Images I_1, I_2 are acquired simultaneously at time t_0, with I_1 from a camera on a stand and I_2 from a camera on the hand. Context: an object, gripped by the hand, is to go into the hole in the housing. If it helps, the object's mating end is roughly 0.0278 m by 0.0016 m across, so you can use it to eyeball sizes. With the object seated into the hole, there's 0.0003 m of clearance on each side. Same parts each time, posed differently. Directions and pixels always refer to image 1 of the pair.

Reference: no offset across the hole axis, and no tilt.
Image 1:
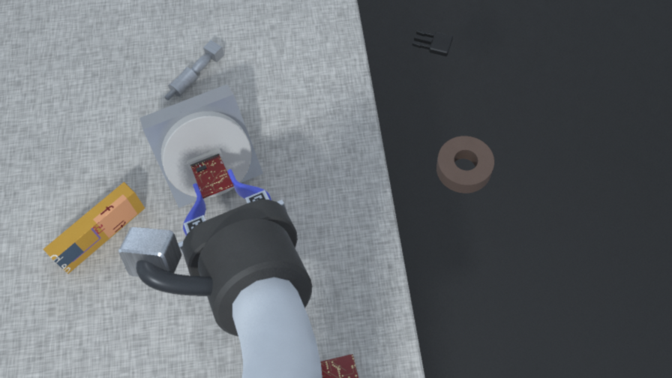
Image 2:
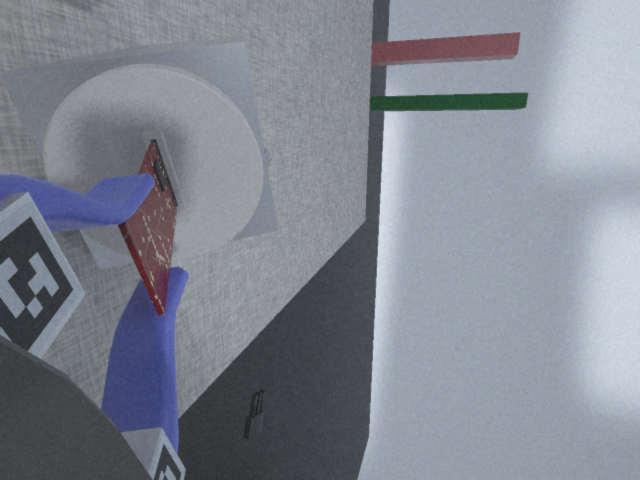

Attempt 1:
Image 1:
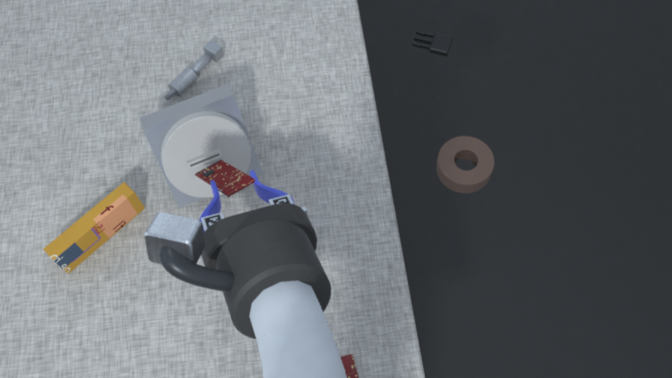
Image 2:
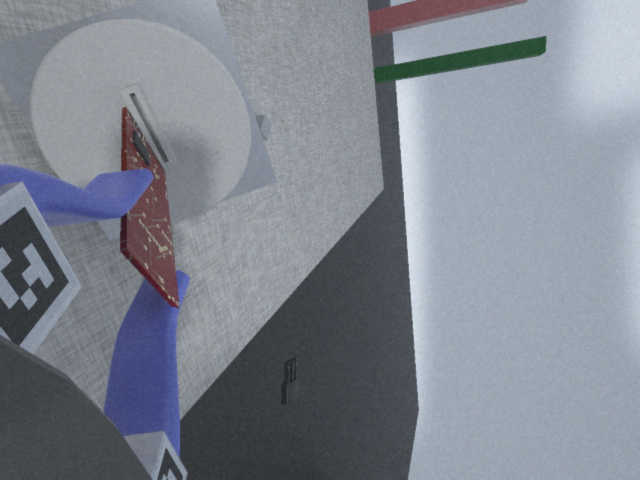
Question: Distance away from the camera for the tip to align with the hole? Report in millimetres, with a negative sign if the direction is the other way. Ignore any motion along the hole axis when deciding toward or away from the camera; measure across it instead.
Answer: 0.0
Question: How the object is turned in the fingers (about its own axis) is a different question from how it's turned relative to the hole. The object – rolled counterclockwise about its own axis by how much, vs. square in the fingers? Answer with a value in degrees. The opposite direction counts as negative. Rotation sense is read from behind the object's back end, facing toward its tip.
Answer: +8

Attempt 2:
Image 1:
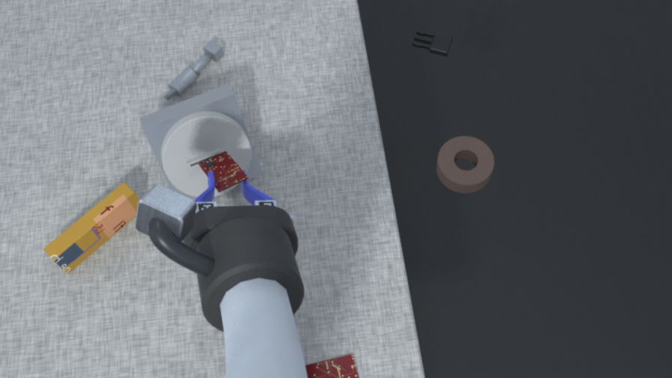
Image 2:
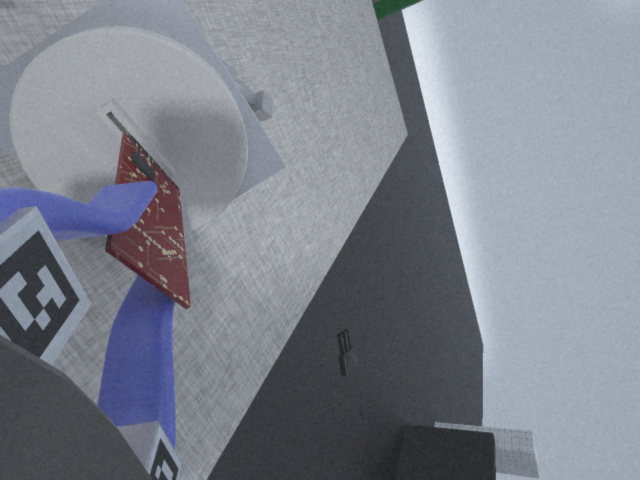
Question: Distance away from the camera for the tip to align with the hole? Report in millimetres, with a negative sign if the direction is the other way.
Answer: +0.7
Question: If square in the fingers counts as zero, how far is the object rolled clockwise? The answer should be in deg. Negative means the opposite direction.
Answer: -23
